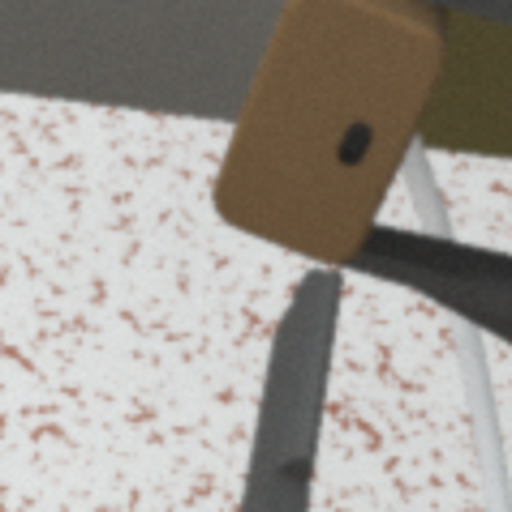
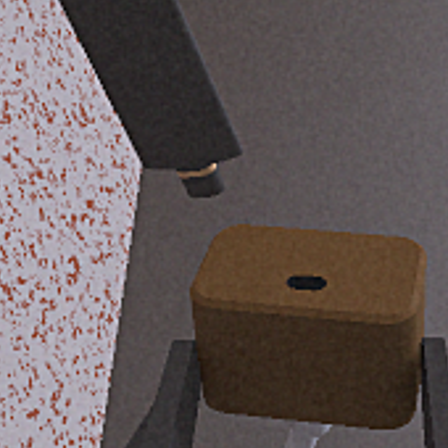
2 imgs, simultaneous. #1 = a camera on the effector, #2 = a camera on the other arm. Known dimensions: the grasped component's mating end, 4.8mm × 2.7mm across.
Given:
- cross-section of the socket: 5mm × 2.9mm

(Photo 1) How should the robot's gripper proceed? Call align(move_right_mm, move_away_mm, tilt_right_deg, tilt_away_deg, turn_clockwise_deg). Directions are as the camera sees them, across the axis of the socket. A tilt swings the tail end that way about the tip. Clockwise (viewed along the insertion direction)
align(1.9, -11.0, 0, -17, -7)
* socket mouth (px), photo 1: (355, 144)
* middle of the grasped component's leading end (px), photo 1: (312, 283)
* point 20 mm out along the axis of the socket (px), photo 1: (344, 212)
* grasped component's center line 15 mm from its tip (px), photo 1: (294, 383)
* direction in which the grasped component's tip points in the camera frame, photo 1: [0.14, -0.73, 0.66]
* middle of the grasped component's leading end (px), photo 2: (207, 190)
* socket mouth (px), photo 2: (306, 282)
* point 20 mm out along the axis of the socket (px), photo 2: (299, 140)
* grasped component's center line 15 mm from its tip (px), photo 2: (155, 81)
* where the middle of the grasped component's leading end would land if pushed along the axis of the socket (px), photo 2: (217, 278)
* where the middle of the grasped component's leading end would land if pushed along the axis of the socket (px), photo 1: (320, 237)
